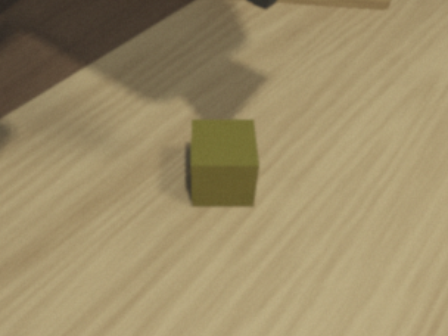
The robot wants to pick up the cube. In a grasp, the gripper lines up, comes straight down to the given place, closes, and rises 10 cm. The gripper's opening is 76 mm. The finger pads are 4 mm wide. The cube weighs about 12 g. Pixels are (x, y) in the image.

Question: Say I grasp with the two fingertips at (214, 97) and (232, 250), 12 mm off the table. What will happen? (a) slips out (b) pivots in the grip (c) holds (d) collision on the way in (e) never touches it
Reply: c
